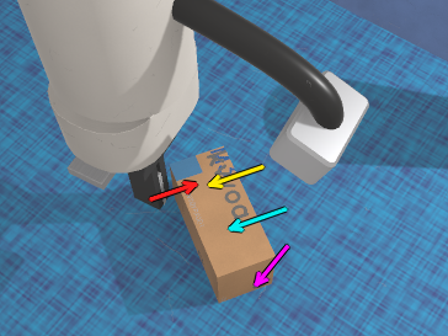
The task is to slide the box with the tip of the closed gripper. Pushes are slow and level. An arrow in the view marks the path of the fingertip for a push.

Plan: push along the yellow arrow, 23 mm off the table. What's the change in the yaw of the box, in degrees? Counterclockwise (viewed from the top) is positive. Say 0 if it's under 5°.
25
